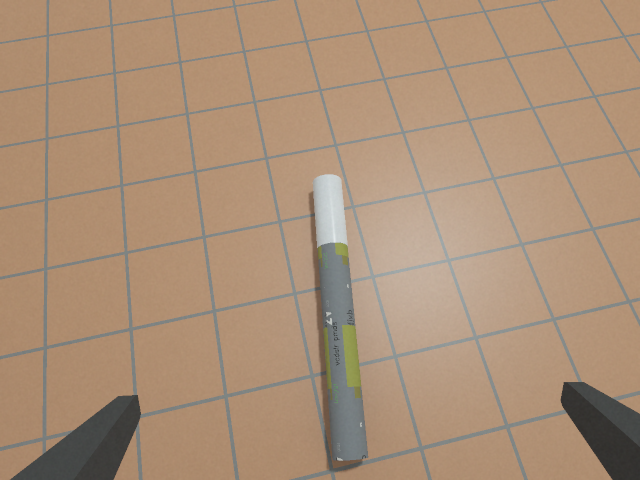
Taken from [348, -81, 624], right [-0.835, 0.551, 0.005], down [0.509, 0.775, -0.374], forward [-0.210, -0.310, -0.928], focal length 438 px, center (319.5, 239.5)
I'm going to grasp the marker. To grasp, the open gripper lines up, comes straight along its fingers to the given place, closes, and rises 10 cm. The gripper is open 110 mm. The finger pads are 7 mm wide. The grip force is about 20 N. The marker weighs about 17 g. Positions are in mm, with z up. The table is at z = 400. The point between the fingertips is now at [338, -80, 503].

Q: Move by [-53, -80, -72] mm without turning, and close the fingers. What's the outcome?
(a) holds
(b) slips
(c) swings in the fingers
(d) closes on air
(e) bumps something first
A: d
